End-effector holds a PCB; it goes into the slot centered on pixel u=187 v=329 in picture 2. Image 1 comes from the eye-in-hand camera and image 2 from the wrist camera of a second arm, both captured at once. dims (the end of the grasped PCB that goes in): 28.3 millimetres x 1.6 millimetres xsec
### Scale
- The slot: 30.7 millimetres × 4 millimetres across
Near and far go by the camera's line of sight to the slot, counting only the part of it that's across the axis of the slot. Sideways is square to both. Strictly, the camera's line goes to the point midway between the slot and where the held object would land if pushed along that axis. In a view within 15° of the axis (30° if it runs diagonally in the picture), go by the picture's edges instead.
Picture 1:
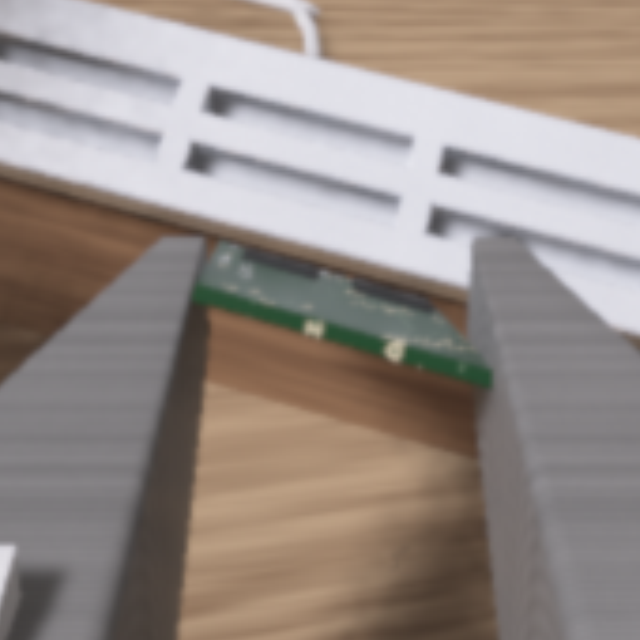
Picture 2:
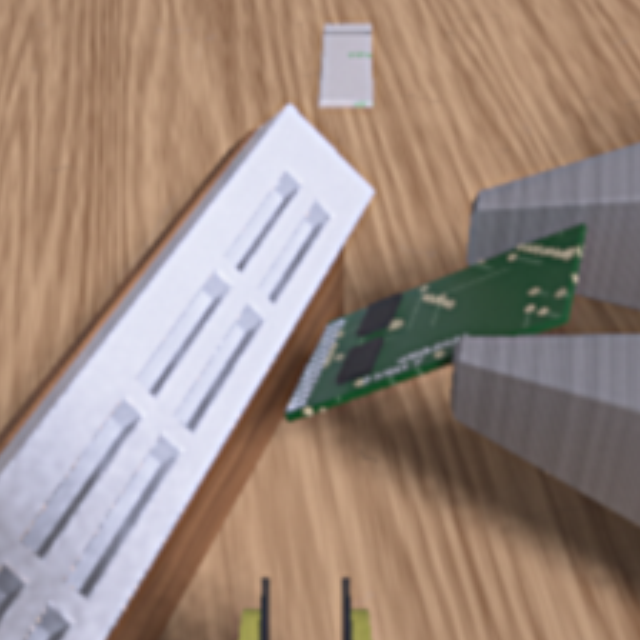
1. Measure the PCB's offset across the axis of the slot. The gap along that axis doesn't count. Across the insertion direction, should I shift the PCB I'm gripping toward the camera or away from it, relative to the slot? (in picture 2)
I should shift it toward the camera.

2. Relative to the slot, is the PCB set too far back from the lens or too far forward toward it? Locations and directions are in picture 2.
Too far back from the lens, 13.0 mm.

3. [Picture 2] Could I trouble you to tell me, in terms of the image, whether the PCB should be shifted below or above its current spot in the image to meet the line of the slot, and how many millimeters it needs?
Above, 17.1 mm

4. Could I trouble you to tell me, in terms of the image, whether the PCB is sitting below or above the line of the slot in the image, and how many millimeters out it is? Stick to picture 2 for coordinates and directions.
Below, 17.1 mm

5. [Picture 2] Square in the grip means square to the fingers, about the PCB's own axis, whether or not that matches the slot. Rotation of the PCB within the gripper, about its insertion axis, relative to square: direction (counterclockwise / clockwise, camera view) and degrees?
clockwise, 15°

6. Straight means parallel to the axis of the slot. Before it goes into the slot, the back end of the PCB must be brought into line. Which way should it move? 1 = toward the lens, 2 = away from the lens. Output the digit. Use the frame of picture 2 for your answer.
1

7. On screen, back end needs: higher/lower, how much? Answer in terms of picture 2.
Higher, 10°
